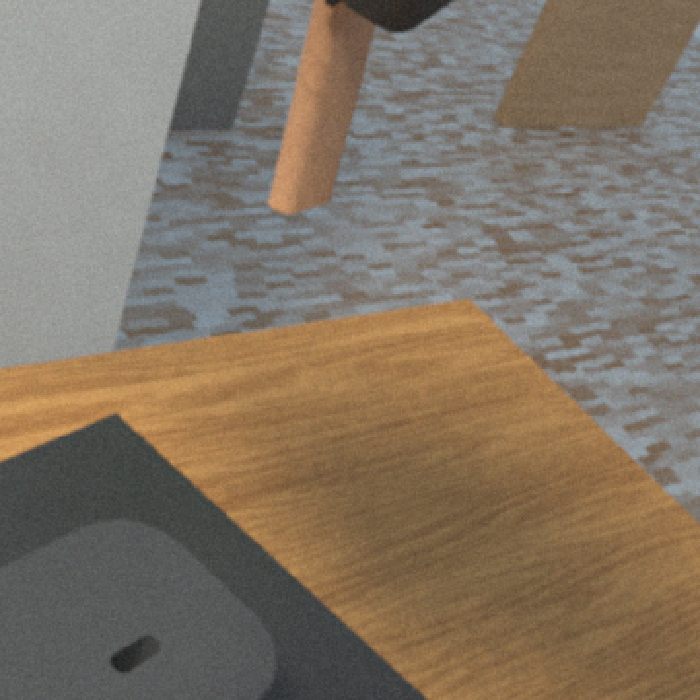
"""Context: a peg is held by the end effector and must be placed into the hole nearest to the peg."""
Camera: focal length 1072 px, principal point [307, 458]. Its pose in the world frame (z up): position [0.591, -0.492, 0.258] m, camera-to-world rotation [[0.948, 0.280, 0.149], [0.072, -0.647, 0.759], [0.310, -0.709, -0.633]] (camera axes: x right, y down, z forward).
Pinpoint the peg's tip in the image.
[300, 201]
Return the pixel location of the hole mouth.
[136, 653]
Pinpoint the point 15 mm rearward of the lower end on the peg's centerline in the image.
[340, 38]
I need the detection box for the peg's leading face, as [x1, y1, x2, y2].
[268, 190, 330, 213]
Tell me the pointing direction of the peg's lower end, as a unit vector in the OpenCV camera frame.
[-0.23, 0.78, 0.59]
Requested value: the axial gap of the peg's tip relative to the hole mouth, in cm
6.50 cm
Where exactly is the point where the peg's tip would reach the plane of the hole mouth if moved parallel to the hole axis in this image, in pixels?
[148, 627]
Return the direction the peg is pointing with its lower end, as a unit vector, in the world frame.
[0.09, -0.07, -0.99]
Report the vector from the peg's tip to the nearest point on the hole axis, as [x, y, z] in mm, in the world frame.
[-0.8, -4.5, 0.0]
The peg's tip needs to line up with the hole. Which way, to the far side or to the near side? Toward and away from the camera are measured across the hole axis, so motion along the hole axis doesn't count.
Near side
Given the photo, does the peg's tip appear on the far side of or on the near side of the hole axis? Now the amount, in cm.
Far side, 0.46 cm
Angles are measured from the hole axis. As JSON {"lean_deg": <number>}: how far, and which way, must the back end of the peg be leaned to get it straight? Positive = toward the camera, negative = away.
{"lean_deg": 4}
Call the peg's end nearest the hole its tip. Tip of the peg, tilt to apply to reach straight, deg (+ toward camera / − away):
-4°
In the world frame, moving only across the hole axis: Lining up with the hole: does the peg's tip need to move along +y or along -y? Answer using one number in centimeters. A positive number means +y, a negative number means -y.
-0.45
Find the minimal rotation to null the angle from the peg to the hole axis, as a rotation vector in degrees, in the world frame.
[4, 5, 0]
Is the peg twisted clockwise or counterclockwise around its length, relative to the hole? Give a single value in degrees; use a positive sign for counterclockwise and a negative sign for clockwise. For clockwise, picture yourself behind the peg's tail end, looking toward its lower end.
1
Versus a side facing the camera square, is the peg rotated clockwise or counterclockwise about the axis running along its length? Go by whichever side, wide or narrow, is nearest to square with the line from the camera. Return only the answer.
Clockwise
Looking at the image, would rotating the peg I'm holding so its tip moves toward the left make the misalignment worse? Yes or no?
No
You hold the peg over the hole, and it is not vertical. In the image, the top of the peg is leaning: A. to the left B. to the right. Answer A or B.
A
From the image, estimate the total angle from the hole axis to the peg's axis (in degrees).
7°
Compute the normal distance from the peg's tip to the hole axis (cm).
0.46 cm
